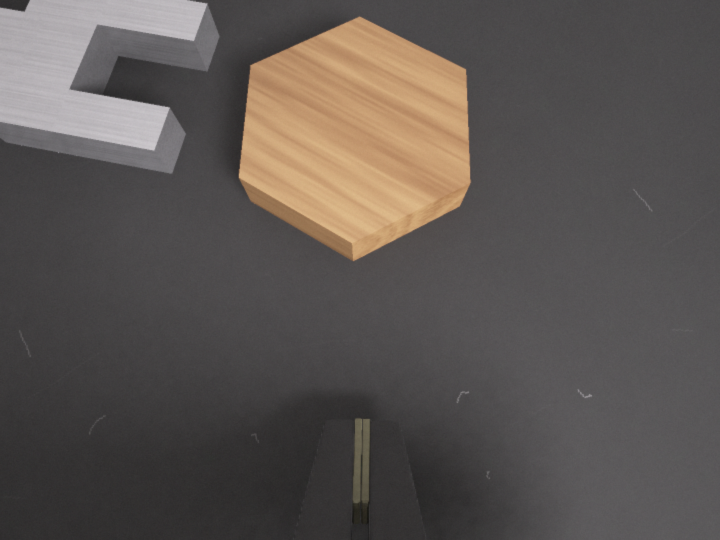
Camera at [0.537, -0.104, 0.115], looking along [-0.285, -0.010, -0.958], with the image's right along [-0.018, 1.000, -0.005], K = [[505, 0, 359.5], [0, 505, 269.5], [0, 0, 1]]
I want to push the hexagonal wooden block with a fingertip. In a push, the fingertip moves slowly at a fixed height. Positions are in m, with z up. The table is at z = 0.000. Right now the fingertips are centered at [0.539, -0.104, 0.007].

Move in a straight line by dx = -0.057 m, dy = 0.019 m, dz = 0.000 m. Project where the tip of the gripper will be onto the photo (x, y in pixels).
[446, 178]

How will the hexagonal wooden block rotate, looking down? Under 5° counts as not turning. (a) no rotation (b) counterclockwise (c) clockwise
b
